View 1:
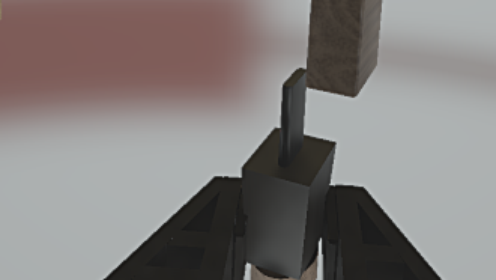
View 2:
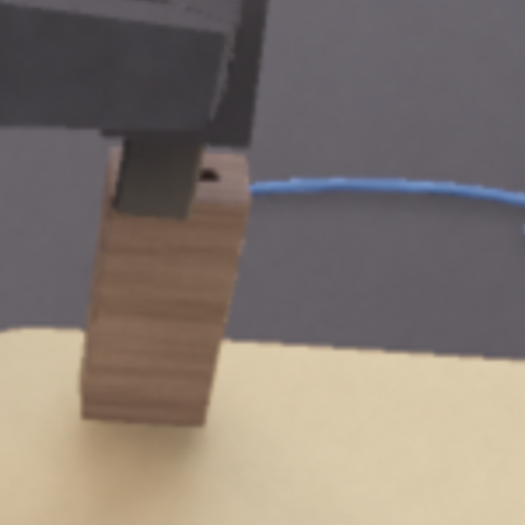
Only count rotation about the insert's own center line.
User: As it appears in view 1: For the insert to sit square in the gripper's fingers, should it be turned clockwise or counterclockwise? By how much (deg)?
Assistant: 19 degrees counterclockwise

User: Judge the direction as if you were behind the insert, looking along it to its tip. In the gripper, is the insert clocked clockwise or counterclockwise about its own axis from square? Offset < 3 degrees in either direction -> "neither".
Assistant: Counterclockwise

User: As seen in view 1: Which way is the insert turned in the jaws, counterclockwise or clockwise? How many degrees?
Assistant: 19 degrees clockwise
